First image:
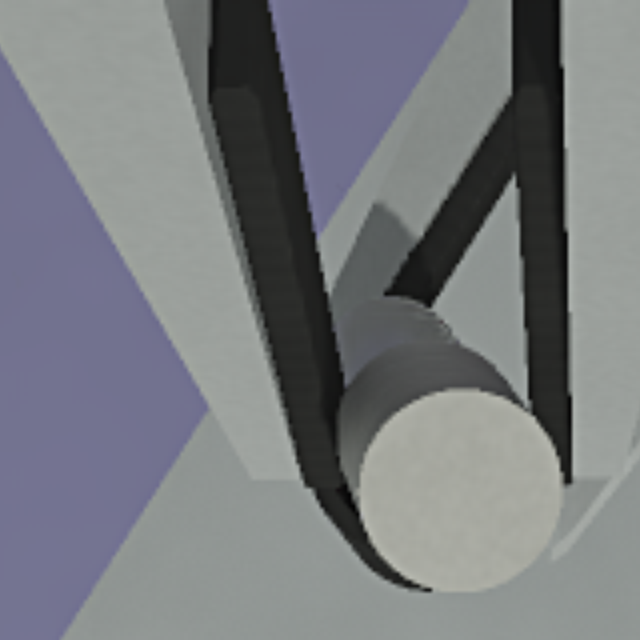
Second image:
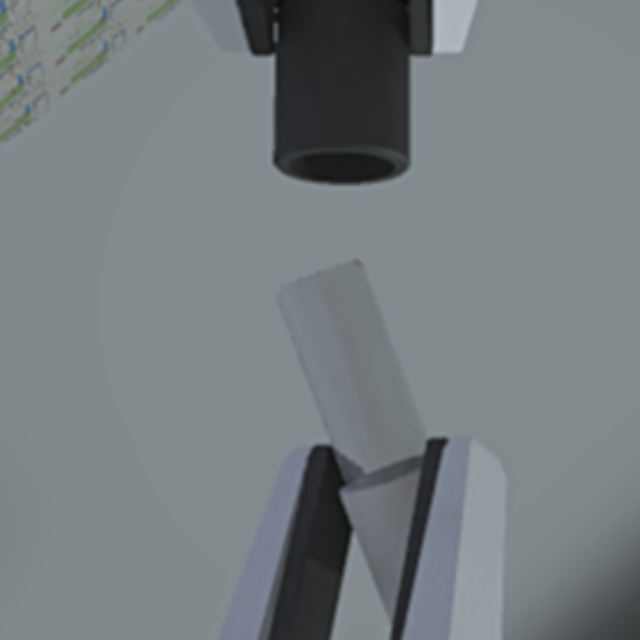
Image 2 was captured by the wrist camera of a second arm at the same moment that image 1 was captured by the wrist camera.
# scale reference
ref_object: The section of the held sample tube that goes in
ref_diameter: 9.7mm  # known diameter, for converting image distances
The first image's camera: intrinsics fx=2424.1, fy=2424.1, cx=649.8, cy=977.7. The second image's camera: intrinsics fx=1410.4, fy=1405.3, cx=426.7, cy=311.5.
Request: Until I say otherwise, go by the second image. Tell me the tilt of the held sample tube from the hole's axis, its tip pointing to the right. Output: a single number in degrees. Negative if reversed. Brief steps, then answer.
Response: Tip at [317, 273]
20 mm back along its center line: [385, 452]
If it were straight, that would be at [314, 466]
The difference has a component of 71.3 px to the right
At about 9.79 px/mm, that's 71.3 / 9.79 = 7.3 mm
Its back end leans asin(7.3 / 20) = 21° that way, so its tip points to the left
Answer: -21
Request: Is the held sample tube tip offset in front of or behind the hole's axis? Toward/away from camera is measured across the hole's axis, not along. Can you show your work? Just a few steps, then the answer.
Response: Tip at [317, 273], hole at [341, 167]
Gap along the axis ≈ 12.5 mm
Pushed straight in, it lands at [318, 157]
Its miss has a component of 9.6 px toward the viewer
Scale that way ≈ 2.73 px/mm
Offset = 9.6 / 2.73 = 3.5 mm
Answer: In front
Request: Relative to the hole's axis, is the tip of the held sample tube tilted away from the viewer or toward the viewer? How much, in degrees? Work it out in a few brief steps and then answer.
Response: If it were straight, the held sample tube would be seen about 78° from end-on
It's seen about 90° from end-on
Its back end leans 90 - 78 = 12° away from the viewer, so its tip points toward the viewer
Answer: Toward, 12 deg
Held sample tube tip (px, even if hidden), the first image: [390, 364]
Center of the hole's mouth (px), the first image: [403, 455]
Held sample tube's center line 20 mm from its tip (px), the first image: [425, 427]
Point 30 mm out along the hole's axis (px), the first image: [367, 377]
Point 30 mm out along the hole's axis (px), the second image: [338, 445]
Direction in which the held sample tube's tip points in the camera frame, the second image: [-0.35, -0.94, -0.05]
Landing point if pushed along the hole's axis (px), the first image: [404, 397]
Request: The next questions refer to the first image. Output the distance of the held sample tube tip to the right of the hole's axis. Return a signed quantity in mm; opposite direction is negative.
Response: 0.0
